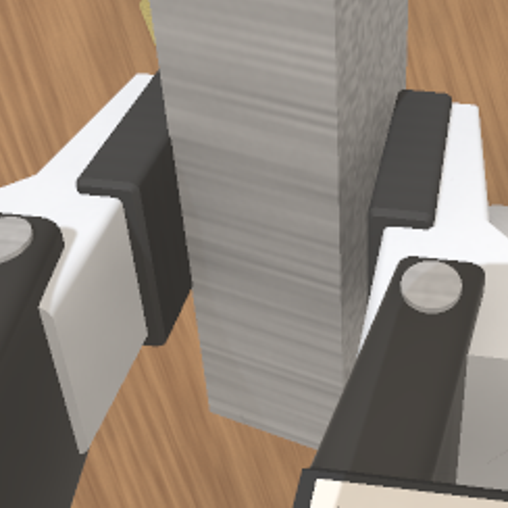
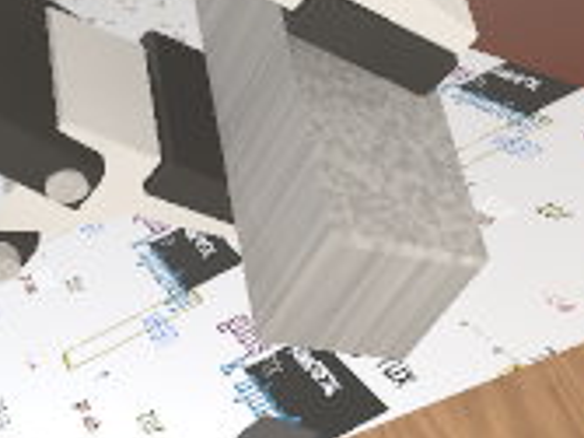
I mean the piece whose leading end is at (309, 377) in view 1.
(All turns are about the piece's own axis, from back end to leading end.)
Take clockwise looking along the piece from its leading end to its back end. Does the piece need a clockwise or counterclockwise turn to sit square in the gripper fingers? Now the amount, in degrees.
clockwise, 13 deg
